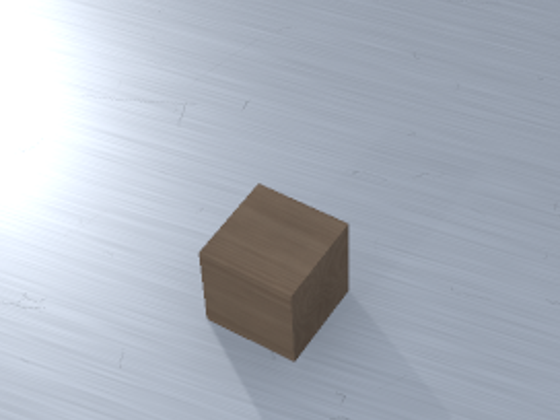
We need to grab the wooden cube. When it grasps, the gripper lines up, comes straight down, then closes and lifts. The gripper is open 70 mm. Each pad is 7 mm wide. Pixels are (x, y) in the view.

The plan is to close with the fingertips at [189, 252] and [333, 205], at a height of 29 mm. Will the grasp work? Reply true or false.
false
